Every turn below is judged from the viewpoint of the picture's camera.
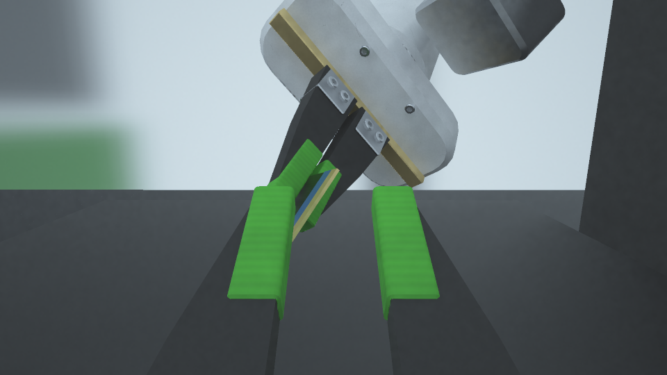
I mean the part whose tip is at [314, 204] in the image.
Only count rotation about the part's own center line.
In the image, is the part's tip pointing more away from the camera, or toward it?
toward

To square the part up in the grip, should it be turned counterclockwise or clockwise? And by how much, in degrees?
clockwise, 7°
